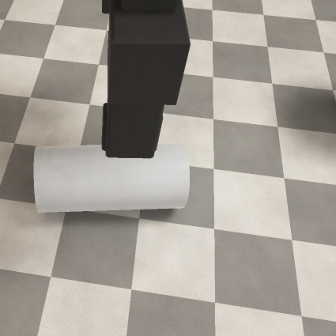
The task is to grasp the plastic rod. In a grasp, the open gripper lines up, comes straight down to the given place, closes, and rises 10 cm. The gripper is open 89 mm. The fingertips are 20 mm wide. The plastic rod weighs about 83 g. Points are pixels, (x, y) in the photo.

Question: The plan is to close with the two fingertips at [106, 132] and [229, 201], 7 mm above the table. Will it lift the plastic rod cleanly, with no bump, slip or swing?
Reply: No.
